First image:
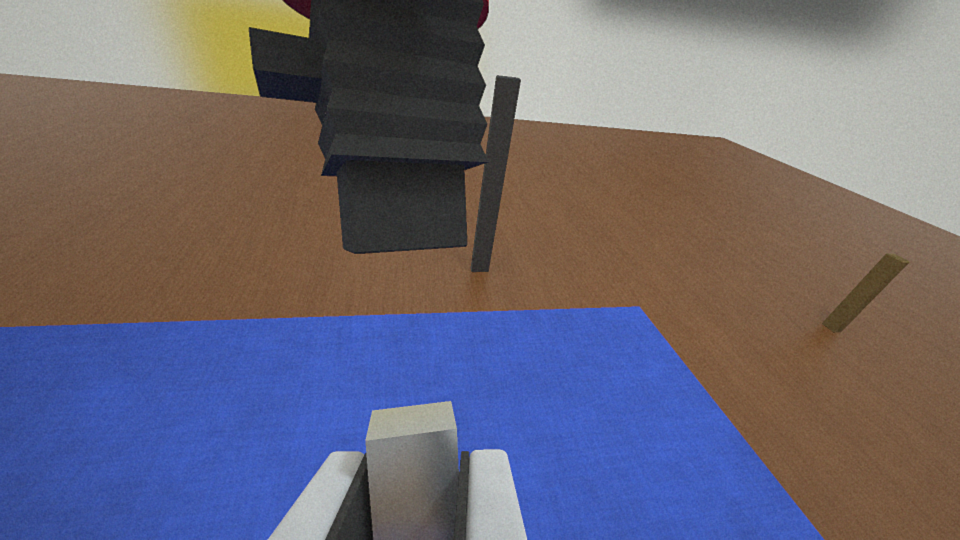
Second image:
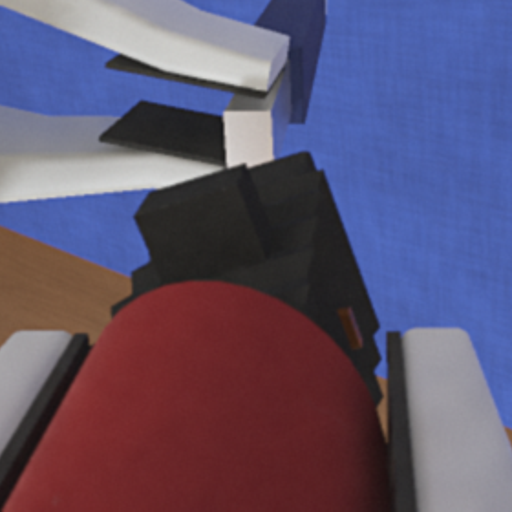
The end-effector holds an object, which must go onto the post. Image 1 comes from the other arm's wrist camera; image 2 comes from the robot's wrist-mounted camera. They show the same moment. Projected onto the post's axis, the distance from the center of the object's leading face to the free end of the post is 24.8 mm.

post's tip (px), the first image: (412, 419)
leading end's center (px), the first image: (403, 248)
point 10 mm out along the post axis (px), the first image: (408, 354)
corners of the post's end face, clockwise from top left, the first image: (372, 410), (451, 401), (456, 428), (365, 440)
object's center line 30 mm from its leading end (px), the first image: (391, 52)
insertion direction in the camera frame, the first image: [0.04, 0.99, 0.13]
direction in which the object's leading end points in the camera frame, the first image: [0.04, 0.99, 0.13]
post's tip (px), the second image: (249, 144)
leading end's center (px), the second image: (284, 218)
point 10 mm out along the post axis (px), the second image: (239, 170)
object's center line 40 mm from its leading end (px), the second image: (228, 482)
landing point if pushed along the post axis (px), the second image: (300, 144)
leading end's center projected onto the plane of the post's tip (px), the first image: (412, 391)
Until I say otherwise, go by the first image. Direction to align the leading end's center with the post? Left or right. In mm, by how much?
0 mm
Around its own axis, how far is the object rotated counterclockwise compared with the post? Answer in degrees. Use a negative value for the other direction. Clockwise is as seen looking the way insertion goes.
17
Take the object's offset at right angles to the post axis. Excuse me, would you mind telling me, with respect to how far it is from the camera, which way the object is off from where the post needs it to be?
Too far from the camera
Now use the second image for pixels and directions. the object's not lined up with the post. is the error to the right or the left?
to the right
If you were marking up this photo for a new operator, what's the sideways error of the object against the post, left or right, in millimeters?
Right, 8 mm
